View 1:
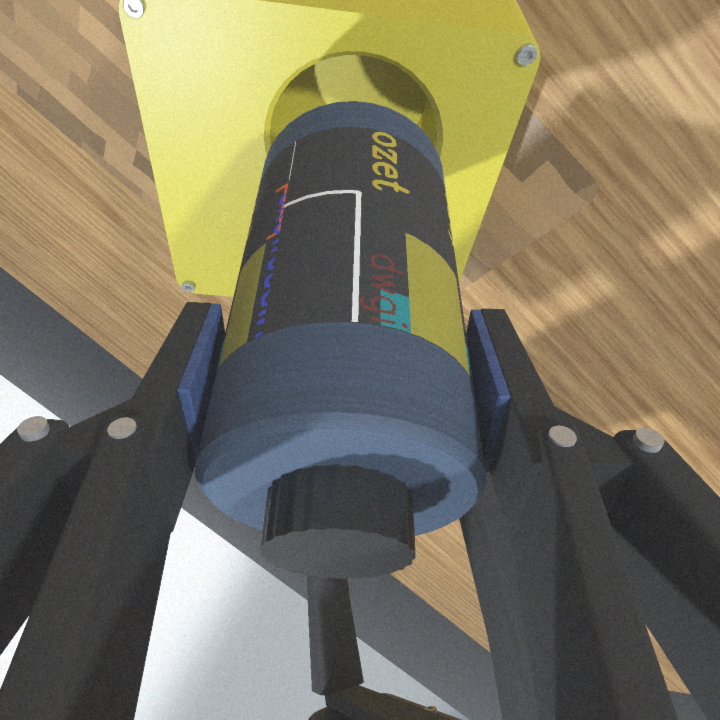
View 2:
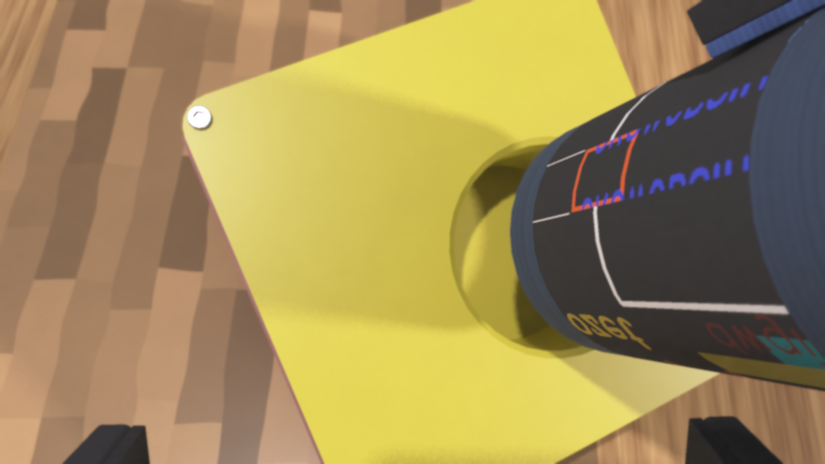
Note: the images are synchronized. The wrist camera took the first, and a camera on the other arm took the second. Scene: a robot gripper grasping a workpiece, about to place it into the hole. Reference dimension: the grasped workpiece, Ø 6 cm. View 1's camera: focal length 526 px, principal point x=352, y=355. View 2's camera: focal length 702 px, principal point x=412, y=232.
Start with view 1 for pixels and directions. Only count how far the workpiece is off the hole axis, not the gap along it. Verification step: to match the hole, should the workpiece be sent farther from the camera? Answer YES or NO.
YES
